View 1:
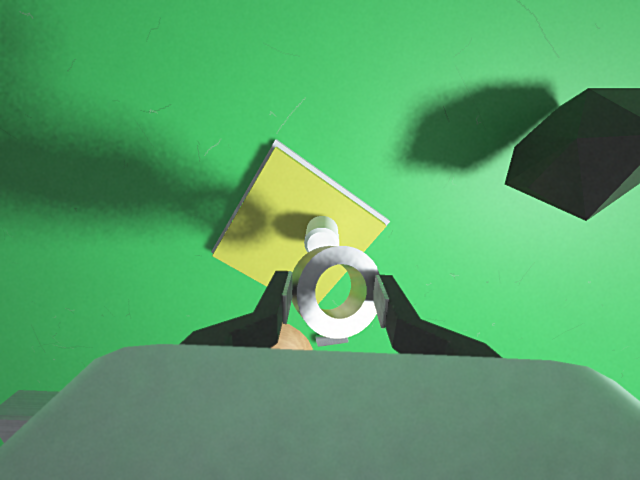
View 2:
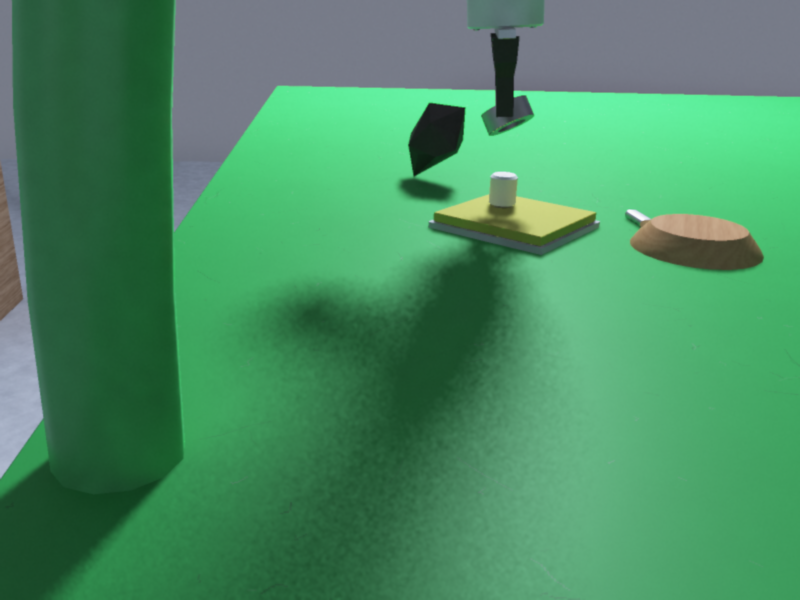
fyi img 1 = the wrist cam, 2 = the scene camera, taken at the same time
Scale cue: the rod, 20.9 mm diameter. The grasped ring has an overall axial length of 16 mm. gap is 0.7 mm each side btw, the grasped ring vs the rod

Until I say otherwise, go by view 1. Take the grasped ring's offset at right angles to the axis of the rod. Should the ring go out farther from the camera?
No
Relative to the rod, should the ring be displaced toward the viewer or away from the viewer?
Toward the viewer
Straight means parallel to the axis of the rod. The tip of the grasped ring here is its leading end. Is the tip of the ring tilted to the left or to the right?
The tip is tilted to the left.
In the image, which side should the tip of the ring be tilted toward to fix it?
Right
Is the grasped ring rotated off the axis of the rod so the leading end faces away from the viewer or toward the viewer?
away
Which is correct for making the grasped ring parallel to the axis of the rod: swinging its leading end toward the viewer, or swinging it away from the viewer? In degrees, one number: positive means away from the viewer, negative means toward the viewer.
-26
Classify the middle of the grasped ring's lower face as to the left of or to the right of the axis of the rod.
right
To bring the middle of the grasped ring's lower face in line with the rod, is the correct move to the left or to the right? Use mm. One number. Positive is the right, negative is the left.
-4
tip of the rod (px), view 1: (321, 245)
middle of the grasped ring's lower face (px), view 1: (328, 285)
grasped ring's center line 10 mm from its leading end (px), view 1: (336, 289)
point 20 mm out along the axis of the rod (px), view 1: (320, 262)
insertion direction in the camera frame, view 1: [0.03, -0.42, 0.91]
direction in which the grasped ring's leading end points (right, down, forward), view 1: [-0.29, 0.02, 0.96]
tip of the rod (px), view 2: (504, 174)
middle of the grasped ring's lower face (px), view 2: (511, 125)
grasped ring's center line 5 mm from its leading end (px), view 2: (509, 119)
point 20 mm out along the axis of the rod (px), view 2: (506, 148)
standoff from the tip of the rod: 36 mm
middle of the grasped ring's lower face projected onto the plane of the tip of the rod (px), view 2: (507, 173)
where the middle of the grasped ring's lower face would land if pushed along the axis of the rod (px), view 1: (328, 249)
